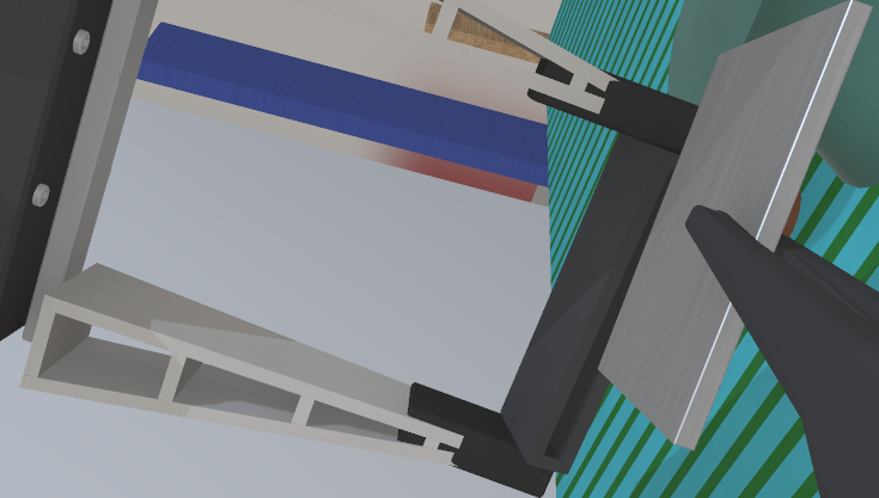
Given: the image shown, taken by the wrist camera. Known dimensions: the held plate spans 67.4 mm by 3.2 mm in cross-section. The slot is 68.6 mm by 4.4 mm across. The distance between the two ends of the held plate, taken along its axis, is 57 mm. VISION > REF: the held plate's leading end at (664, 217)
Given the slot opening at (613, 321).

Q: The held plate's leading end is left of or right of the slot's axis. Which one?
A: Right
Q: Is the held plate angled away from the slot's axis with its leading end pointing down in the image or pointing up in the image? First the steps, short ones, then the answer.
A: Leading end at (664, 217)
50 mm back along its center line: (753, 229)
If it were straight, that would be at (794, 296)
The difference has a component of 66.5 px up in the image
At about 6.38 px/mm, that's 66.5 / 6.38 = 10.4 mm
Its back end leans asin(10.4 / 50) = 12° that way, so its leading end points down in the image
Final answer: Down
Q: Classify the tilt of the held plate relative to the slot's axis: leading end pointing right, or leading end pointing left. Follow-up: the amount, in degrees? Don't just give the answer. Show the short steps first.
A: Leading end at (664, 217)
50 mm back along its center line: (753, 229)
If it were straight, that would be at (794, 296)
The difference has a component of 44.4 px left
At about 6.28 px/mm, that's 44.4 / 6.28 = 7.1 mm
Its back end leans asin(7.1 / 50) = 8° that way, so its leading end points right
Final answer: 8 degrees right
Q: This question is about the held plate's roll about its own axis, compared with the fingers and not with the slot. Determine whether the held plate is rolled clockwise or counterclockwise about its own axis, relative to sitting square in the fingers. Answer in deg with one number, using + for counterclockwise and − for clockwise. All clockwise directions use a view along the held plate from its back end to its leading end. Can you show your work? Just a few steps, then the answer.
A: Across its leading end, its midline runs from (604, 371) to (726, 57)
Square in the fingers, that would run from (605, 371) to (725, 57)
So it's rolled about 0°
Final answer: 0
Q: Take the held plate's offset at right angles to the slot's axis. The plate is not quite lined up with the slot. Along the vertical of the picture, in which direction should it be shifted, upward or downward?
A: Downward
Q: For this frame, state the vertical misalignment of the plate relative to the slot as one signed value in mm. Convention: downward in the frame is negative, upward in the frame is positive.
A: +24.3 mm
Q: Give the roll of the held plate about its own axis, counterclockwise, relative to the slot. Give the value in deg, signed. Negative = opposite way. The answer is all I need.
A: 0
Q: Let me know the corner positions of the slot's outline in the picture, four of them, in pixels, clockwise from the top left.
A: (670, 169), (689, 176), (560, 460), (543, 455)
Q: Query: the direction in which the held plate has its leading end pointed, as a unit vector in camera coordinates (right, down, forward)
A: [0.03, -0.11, 0.99]
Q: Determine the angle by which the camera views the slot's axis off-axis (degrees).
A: 29
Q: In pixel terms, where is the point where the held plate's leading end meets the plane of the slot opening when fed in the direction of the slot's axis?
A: (653, 210)
